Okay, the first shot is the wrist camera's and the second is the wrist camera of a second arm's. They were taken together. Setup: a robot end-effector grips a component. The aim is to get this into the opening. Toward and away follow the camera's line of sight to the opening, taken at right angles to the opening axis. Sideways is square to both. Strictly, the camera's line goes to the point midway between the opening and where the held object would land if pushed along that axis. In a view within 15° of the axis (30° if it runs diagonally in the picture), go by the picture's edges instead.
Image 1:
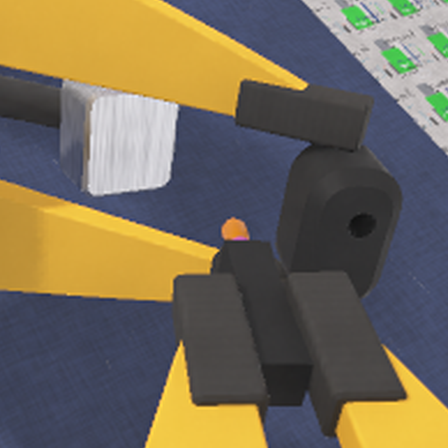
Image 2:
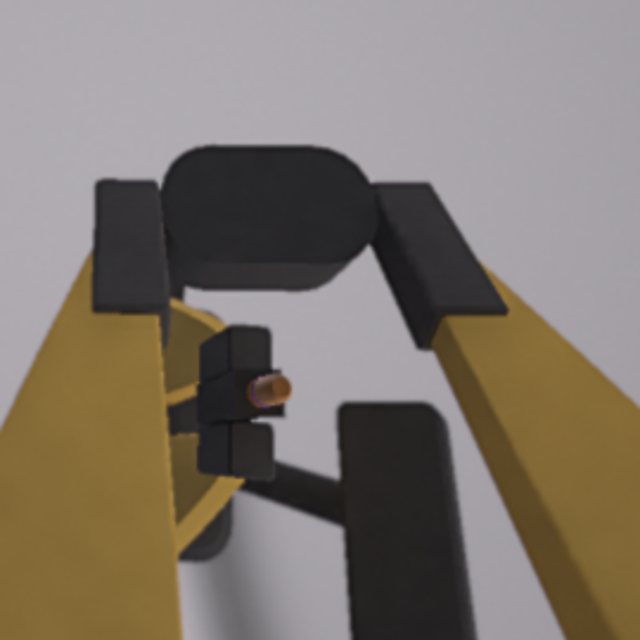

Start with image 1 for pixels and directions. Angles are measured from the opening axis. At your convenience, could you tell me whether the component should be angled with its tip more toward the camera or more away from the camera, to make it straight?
Away
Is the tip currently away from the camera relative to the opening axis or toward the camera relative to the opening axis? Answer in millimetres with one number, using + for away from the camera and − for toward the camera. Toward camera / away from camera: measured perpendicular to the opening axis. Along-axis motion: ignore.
-11.4
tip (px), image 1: (232, 225)
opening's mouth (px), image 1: (361, 226)
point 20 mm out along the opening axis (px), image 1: (403, 290)
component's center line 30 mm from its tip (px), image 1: (269, 349)
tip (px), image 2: (282, 387)
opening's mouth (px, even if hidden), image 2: (273, 233)
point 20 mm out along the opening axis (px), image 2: (248, 271)
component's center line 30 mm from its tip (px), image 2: (225, 401)
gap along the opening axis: 1.0 mm
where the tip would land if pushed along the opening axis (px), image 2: (283, 386)
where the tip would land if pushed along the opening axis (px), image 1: (231, 222)
